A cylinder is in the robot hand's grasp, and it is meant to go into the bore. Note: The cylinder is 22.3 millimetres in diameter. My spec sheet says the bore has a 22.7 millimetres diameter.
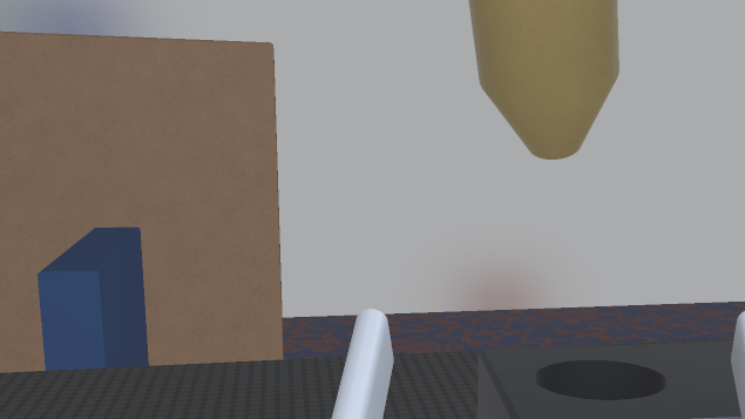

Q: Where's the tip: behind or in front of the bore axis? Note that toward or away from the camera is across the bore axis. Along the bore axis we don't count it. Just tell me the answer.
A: behind

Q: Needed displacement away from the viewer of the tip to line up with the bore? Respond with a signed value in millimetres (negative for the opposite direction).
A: -5.6

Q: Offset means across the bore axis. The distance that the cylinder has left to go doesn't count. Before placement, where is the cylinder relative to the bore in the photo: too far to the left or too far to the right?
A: It's too far to the left.

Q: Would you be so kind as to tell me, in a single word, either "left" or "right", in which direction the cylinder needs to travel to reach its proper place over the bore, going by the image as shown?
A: right

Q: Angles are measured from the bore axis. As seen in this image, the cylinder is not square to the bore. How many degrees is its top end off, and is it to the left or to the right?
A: 4.6 degrees, to the left

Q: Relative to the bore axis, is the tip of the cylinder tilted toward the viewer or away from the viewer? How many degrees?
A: away, 28.0 degrees

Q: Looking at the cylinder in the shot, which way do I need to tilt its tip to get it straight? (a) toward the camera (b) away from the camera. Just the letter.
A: a

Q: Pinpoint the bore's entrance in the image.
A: [600, 378]

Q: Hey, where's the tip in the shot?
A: [554, 145]

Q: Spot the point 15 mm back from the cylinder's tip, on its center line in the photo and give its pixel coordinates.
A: [548, 62]

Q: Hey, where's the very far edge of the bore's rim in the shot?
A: [599, 360]

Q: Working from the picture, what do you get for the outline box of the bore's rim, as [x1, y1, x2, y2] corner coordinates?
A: [533, 360, 667, 400]

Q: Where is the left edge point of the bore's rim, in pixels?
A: [533, 376]

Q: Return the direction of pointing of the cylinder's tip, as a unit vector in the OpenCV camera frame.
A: [0.06, 0.77, 0.64]

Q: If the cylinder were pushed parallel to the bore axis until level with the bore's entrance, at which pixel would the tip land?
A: [548, 367]
